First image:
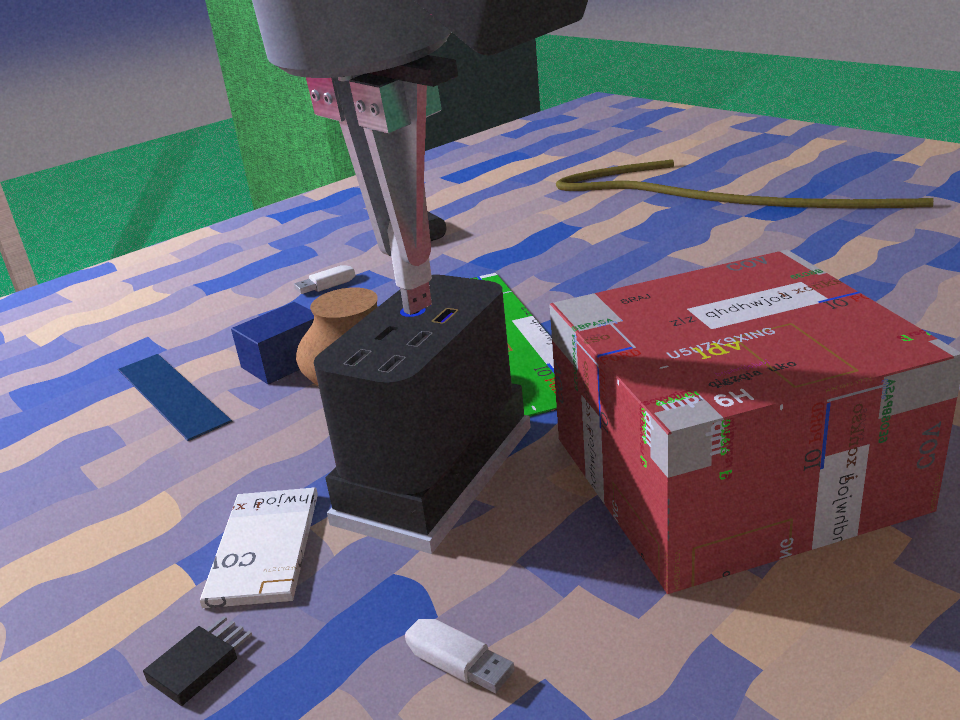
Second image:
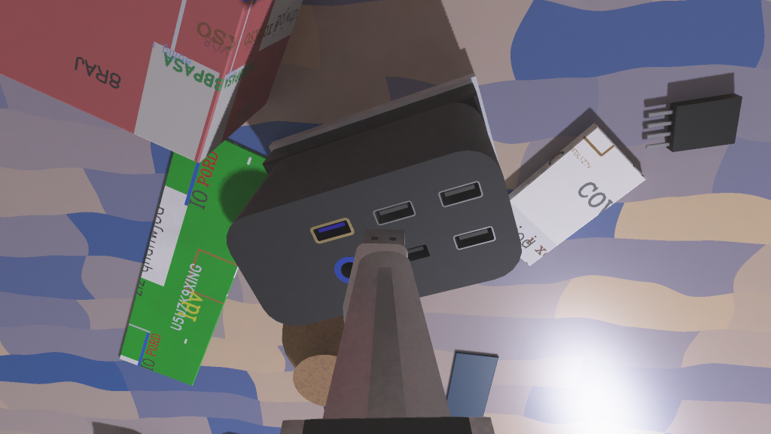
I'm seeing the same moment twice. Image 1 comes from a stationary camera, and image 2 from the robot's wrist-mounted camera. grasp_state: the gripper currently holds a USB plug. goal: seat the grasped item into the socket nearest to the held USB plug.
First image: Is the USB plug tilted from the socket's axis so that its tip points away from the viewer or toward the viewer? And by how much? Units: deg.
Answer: 0 degrees
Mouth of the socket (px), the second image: x=394, y=213
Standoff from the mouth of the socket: 13 mm
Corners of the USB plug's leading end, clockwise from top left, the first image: x=403, y=312, x=425, y=302, x=432, y=304, x=410, y=315
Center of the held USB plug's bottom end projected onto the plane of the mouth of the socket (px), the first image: x=422, y=336
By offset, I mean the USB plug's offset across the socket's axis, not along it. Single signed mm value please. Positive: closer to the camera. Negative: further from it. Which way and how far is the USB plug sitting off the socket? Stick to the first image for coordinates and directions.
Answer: -2
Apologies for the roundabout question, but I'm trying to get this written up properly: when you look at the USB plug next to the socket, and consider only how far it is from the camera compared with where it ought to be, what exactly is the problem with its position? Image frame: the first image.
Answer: It's too far from the camera
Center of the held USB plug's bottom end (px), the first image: x=418, y=308
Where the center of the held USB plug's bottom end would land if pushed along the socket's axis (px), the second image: x=388, y=214
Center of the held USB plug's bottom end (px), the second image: x=385, y=235
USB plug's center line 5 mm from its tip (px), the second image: x=384, y=244
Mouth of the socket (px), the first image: x=419, y=338
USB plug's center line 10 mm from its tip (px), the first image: x=414, y=287
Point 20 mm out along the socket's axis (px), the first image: x=413, y=296
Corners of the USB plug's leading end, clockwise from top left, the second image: x=365, y=228, x=405, y=229, x=405, y=242, x=365, y=241
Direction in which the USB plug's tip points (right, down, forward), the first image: [0.10, 0.87, 0.49]
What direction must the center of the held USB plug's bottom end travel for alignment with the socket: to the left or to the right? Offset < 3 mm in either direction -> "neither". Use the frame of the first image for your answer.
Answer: neither
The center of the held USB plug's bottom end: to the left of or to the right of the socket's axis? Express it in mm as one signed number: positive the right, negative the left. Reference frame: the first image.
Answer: +1
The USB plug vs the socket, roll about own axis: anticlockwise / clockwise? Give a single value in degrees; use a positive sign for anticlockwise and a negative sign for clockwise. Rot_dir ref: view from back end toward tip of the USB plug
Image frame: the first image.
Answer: -19
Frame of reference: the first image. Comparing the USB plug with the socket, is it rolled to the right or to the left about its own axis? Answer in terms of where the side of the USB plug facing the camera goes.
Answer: Left
